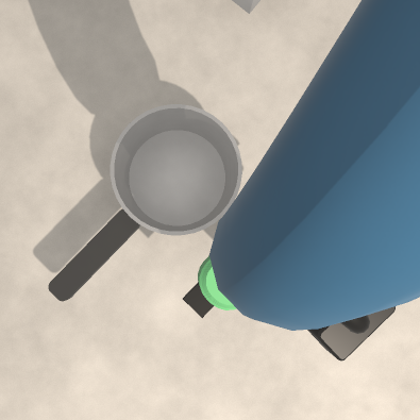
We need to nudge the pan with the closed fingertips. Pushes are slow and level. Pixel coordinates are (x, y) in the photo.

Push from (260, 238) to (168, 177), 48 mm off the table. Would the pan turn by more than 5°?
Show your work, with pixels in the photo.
In the photo, it goes mostly left.
The center of mass is at (171, 180).
The push's line passes through the center of mass.
Pushing left, through the center of mass, slides it with almost no turn.
Answer: No
